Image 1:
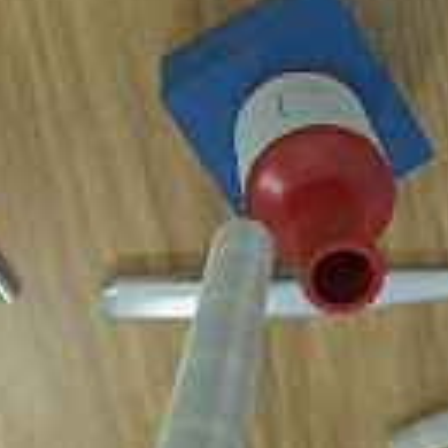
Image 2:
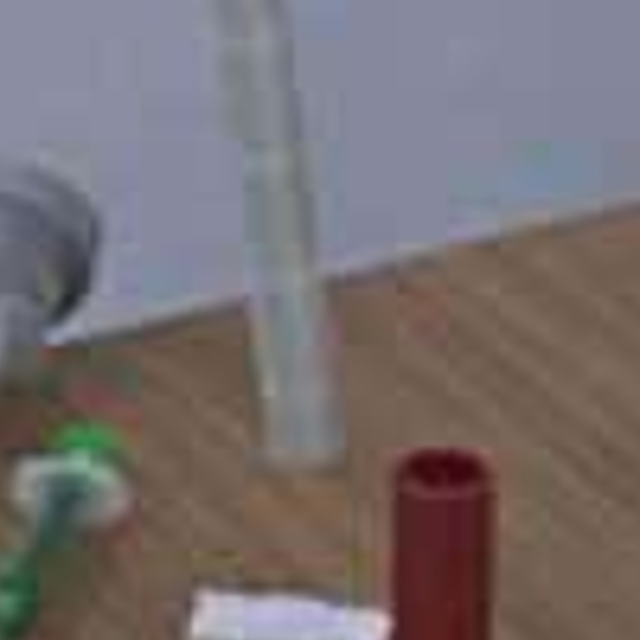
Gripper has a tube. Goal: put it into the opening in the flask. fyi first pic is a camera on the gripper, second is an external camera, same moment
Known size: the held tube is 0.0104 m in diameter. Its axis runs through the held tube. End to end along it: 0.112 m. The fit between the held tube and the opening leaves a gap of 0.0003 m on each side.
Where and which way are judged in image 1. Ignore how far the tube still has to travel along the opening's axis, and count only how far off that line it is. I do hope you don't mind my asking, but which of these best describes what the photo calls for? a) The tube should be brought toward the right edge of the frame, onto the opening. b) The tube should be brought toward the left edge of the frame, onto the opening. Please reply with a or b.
a

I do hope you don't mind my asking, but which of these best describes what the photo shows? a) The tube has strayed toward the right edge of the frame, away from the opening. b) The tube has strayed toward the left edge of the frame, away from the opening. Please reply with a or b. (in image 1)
b

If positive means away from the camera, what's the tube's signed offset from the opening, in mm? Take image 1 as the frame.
-11 mm

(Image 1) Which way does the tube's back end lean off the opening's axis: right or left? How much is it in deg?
7° left

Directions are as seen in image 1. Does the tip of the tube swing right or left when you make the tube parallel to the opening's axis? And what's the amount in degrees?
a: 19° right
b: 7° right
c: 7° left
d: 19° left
c

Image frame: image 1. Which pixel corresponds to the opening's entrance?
[343, 278]

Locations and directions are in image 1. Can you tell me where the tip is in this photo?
[243, 246]

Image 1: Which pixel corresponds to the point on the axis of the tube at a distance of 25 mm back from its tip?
[229, 312]

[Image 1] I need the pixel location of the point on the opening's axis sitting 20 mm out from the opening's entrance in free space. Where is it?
[358, 329]

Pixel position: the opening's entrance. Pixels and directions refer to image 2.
[443, 470]

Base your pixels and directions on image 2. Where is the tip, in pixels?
[308, 446]

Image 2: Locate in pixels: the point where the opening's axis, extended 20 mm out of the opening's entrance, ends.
[445, 343]

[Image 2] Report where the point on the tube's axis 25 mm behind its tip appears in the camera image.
[287, 292]

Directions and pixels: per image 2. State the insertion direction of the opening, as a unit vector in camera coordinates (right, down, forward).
[0.04, 0.94, 0.35]

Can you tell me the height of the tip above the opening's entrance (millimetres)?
3

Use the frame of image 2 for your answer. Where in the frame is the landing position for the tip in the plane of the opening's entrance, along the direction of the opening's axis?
[308, 463]

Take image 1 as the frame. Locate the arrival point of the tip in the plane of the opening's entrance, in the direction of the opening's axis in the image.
[242, 240]

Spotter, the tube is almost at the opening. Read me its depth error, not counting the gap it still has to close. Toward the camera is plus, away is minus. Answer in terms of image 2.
-1 mm

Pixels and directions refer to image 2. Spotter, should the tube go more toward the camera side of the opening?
Yes

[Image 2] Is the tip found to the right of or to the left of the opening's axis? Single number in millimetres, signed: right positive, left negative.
-19

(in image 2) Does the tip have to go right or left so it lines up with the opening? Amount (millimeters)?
19 mm right
